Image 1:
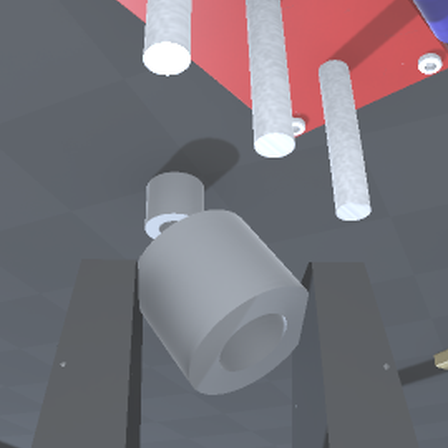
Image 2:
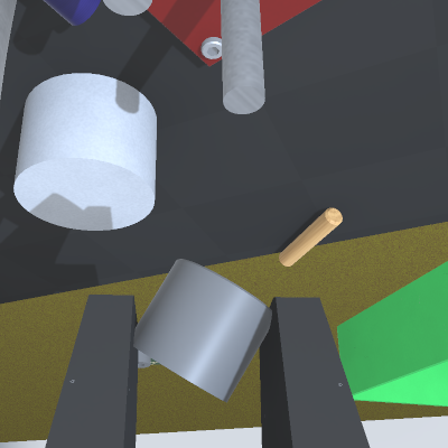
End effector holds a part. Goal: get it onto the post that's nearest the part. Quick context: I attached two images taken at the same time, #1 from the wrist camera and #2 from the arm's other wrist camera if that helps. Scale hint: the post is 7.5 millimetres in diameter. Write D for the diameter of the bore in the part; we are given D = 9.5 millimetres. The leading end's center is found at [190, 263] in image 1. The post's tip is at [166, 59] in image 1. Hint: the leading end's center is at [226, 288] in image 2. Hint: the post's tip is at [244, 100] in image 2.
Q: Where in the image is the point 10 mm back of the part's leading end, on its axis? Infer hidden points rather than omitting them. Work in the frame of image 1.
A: [231, 315]
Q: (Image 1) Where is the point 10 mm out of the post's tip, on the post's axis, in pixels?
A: [165, 107]
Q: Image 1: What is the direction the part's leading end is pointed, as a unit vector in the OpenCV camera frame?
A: [-0.50, -0.62, 0.61]
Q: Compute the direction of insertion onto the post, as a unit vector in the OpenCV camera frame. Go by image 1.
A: [0.01, -0.87, 0.49]
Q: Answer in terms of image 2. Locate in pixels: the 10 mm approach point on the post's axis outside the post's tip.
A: [246, 147]
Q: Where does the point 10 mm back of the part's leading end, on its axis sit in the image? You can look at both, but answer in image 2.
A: [193, 344]
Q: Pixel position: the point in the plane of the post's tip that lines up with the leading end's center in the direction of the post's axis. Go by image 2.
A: [221, 99]
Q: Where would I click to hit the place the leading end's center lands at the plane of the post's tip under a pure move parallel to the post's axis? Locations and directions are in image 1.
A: [192, 60]
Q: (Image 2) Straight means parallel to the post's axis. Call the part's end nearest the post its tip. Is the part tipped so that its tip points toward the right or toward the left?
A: Its tip points toward the right.
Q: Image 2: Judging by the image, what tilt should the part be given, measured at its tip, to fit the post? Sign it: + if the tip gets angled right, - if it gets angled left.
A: -32°
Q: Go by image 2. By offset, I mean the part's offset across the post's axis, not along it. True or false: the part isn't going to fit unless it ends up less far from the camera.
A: False
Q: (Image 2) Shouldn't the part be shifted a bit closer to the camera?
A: No
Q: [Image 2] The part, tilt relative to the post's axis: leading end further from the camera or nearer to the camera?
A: Nearer
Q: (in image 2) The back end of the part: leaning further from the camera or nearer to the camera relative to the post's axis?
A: Further
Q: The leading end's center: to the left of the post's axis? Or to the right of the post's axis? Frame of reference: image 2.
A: Left
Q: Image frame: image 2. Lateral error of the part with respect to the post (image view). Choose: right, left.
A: Left
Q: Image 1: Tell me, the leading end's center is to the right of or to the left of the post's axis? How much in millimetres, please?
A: 4.0 mm right
